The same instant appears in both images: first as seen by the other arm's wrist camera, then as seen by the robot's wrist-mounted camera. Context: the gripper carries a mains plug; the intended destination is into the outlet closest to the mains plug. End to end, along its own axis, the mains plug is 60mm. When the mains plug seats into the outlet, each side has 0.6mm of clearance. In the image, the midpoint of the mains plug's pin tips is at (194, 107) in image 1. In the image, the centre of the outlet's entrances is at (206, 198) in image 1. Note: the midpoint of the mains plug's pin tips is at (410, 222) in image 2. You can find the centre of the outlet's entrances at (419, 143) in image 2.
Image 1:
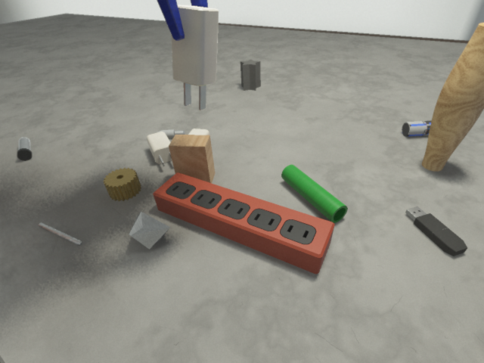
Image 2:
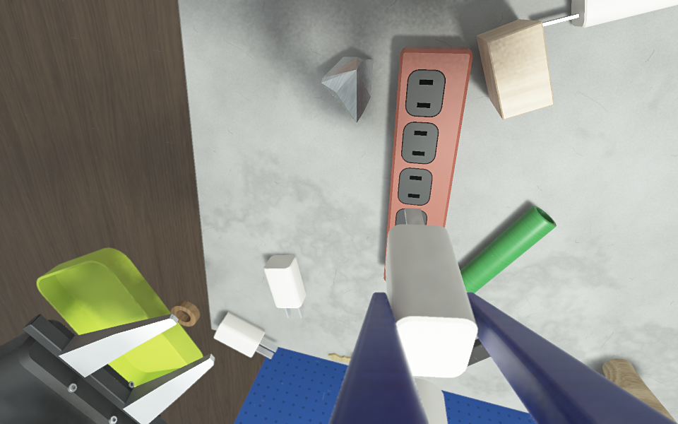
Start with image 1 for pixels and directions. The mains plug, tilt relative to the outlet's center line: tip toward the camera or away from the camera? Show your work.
If it were straight, the mains plug would be seen about 67° from end-on
It's seen about 71° from end-on
Its rear end leans 71 - 67 = 4° away from the camera, so its tip points toward the camera
Answer: toward

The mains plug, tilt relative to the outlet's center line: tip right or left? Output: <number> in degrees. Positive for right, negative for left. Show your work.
Tip at (194, 107)
50 mm back along its center line: (194, 26)
If it were straight, that would be at (181, 27)
The difference has a component of 13.0 px right
At about 1.67 px/mm, that's 13.0 / 1.67 = 7.8 mm
Its rear end leans asin(7.8 / 50) = 9° that way, so its tip points left
Answer: -9

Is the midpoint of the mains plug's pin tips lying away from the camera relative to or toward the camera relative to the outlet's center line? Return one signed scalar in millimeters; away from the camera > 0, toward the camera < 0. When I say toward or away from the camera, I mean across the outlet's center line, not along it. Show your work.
Image 1: tip at (194, 107), outlet at (206, 198)
Image 2: tip at (410, 222), outlet at (419, 143)
Let g be the gap along the axis, d the offset away from image 1's camera, and s the offset to the right in image 1
s ≈ 3.4 mm
In image 1 it looks 65.0 mm out along the axis: 0.76 g + 0.66 d - 0.01 s = 65.0
In image 2 it looks 31.5 mm out along the axis: 0.31 g - 0.61 d + 0.73 s = 31.5
Solving: g = 88.0 mm, d = -2.8 mm
Answer: -2.8
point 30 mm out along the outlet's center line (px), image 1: (201, 172)
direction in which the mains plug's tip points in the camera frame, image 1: [-0.09, 0.84, 0.54]
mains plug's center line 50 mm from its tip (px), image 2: (427, 320)
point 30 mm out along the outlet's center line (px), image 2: (417, 160)
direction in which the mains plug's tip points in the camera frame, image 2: [0.07, -0.55, 0.83]
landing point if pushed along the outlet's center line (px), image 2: (418, 150)
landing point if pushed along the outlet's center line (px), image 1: (210, 200)

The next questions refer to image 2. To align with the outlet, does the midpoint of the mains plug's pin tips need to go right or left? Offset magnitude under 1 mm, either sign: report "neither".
neither
